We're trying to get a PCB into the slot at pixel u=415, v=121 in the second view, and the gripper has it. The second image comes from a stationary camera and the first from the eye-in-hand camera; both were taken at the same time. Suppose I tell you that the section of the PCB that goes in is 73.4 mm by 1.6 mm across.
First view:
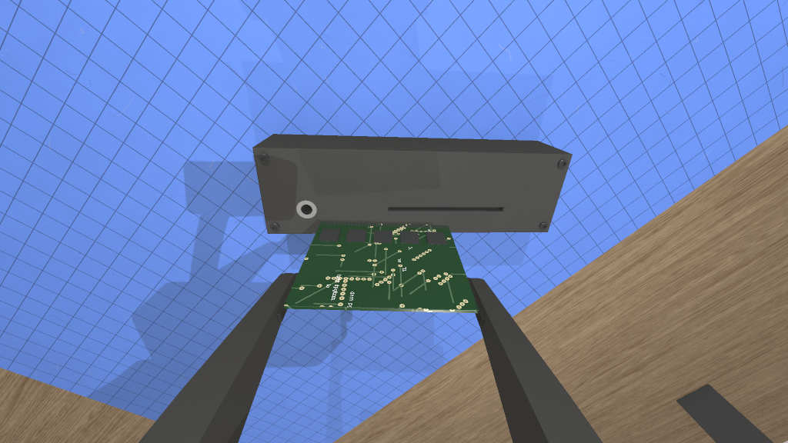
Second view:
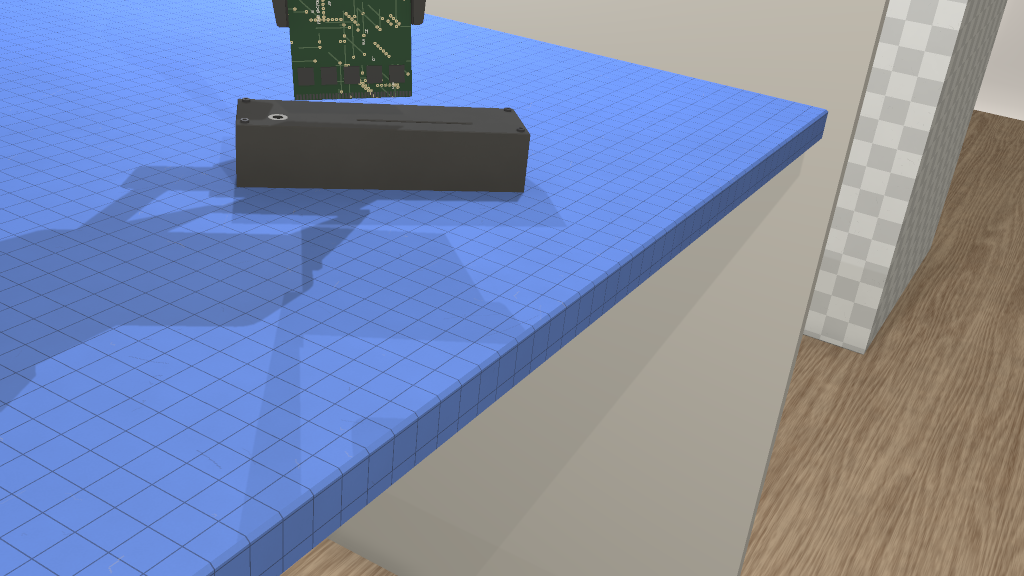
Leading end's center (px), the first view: x=385, y=224
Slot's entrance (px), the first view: x=446, y=209
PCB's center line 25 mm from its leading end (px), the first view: x=384, y=248
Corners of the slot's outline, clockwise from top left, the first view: x=389, y=207, x=502, y=207, x=502, y=211, x=389, y=211
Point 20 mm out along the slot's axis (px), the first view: x=455, y=224
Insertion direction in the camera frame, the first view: [-0.09, -0.45, 0.89]
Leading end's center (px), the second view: x=353, y=98
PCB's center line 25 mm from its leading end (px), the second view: x=352, y=59
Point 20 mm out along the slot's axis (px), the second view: x=417, y=91
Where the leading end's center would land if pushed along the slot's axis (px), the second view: x=353, y=120
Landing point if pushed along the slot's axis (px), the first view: x=383, y=213
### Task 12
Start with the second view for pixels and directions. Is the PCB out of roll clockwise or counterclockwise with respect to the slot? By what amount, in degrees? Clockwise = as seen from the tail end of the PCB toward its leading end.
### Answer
0 degrees
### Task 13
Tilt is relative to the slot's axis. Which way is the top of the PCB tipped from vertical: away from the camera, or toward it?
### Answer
toward
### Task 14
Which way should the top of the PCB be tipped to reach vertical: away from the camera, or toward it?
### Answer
away
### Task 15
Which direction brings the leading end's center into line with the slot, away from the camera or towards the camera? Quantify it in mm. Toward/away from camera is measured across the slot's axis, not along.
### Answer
7.0 mm away
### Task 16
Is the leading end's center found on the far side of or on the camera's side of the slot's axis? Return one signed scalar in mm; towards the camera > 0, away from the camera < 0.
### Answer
7.0
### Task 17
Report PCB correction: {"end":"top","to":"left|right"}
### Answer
{"end":"top","to":"right"}
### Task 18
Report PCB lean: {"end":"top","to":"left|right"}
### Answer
{"end":"top","to":"left"}
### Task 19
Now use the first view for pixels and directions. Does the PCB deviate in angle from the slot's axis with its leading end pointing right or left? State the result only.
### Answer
Right
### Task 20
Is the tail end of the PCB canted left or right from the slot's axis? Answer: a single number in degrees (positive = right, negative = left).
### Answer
-5
